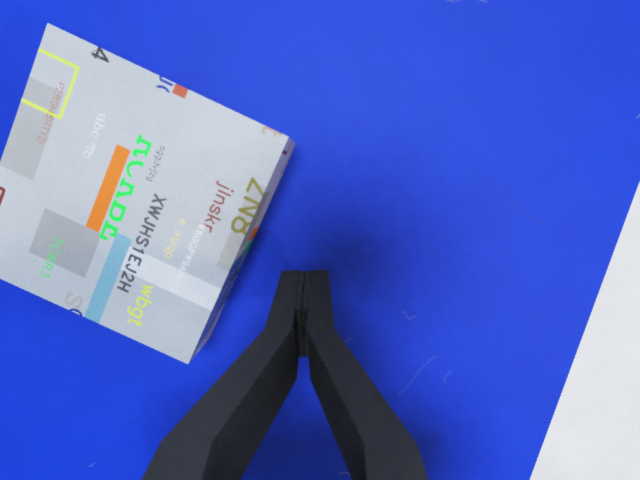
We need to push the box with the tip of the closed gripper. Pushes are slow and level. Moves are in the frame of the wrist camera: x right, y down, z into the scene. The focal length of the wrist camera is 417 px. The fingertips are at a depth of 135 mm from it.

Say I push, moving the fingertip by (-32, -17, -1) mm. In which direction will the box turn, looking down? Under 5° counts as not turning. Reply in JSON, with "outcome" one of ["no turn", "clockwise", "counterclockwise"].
{"outcome": "no turn"}

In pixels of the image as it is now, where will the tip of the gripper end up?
(206, 242)

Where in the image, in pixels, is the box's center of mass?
(138, 200)

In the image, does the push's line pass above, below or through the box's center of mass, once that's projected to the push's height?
Through it

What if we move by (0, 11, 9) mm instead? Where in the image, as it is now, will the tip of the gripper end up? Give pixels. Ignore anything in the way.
(307, 323)

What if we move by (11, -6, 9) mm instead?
(338, 275)

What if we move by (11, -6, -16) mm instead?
(342, 282)

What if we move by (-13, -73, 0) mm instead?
(265, 70)

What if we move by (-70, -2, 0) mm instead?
(89, 287)

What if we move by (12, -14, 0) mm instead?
(344, 253)
